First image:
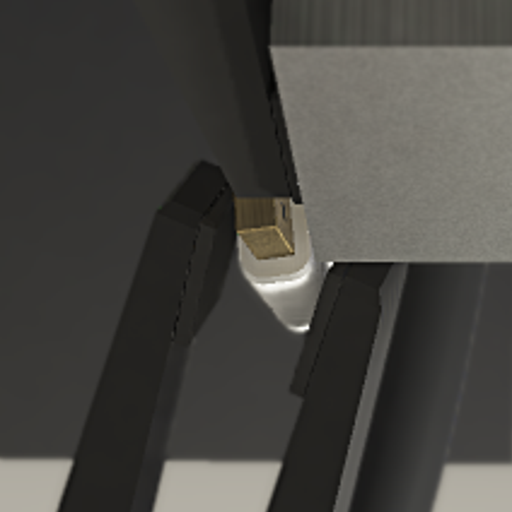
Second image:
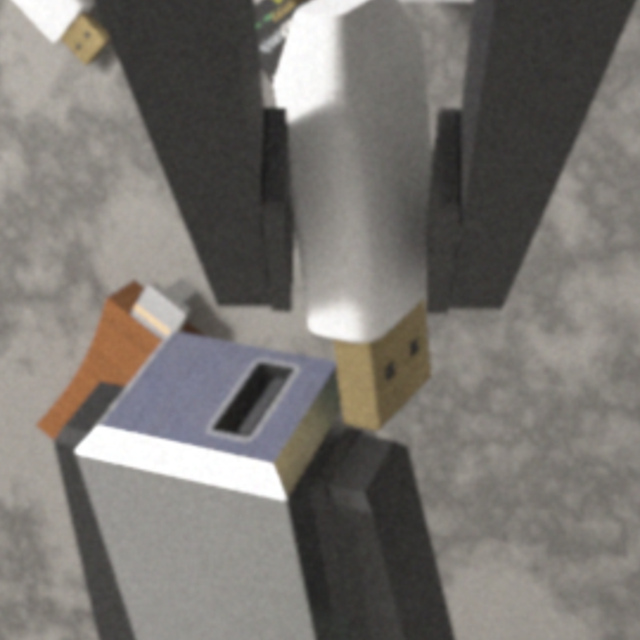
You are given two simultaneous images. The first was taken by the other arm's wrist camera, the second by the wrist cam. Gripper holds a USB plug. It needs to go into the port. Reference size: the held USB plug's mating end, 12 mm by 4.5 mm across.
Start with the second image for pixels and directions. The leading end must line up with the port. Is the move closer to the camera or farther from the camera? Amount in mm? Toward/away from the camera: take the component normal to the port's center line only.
farther, 8.1 mm
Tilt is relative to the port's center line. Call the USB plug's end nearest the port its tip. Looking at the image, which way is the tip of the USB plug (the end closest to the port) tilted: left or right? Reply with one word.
left
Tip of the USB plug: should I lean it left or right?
Right.
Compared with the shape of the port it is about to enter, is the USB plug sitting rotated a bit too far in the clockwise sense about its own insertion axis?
Yes
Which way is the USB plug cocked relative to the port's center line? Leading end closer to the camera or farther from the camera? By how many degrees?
closer, 9°
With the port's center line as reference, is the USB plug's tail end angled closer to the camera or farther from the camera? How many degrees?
farther, 9°
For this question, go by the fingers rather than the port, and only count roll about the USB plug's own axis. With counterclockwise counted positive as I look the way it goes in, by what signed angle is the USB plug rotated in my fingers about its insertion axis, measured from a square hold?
-31°
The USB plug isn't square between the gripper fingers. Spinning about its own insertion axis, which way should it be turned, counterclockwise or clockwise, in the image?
counterclockwise
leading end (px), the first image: (251, 177)
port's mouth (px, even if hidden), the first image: (408, 169)
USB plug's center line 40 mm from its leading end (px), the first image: (307, 267)
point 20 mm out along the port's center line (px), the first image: (412, 245)
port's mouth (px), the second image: (253, 398)
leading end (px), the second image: (389, 400)
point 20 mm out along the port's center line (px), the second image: (223, 257)
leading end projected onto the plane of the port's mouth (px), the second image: (392, 422)
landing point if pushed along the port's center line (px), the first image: (248, 163)
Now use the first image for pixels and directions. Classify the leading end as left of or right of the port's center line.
left
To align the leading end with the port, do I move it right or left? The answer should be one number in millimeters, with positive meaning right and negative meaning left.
16.5
